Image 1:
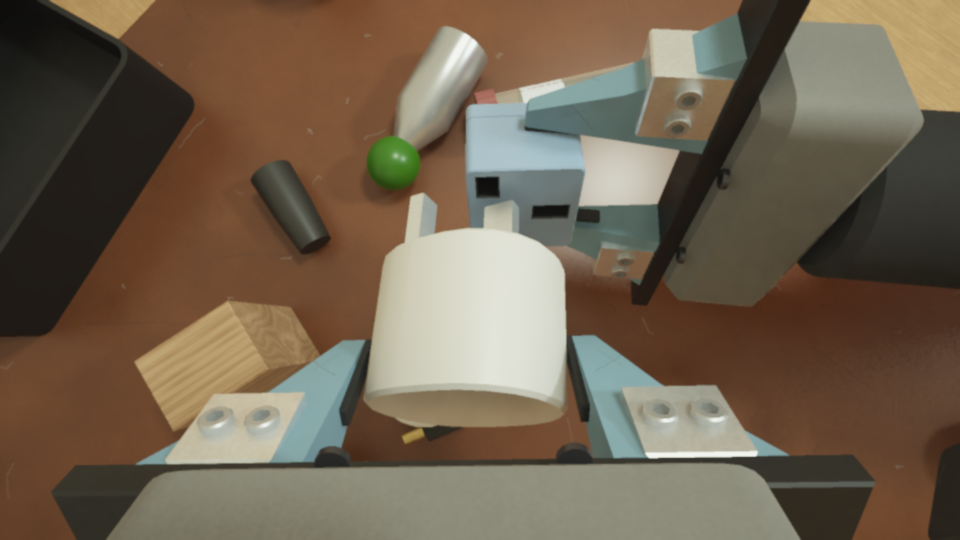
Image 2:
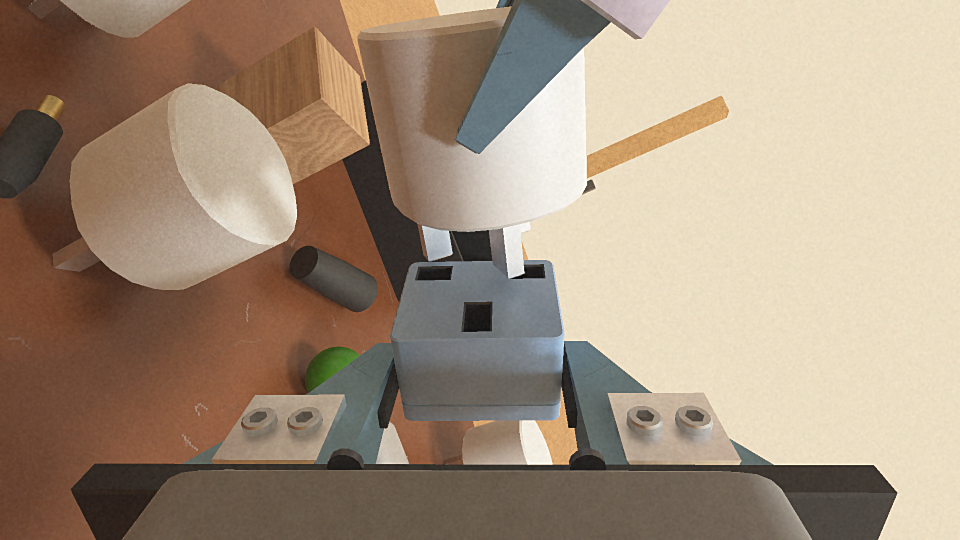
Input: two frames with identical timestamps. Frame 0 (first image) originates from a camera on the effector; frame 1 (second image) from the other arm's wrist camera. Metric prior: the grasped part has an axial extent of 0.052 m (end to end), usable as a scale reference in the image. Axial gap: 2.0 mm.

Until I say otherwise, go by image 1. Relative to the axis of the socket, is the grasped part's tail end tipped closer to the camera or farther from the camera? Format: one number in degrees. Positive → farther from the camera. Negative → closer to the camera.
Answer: 4
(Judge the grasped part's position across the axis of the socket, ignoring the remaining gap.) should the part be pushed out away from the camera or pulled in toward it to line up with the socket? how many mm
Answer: pushed out away from the camera, 3.6 mm
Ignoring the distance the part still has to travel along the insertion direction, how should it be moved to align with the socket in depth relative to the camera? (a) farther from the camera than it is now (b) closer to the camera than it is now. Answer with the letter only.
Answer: a
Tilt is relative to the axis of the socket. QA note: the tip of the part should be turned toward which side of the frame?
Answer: Left
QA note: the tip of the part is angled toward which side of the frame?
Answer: Right
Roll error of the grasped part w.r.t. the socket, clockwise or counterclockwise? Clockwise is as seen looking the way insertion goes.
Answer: Counterclockwise
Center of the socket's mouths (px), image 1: (523, 212)
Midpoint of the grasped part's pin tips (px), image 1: (476, 212)
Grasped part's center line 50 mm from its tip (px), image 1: (465, 400)
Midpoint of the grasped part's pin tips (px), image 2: (494, 258)
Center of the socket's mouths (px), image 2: (478, 295)
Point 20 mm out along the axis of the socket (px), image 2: (474, 214)
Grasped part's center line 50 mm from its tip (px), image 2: (467, 30)
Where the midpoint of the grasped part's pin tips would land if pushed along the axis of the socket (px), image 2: (494, 265)
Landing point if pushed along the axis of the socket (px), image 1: (476, 206)
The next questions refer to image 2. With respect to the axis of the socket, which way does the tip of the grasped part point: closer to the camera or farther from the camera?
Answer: Closer
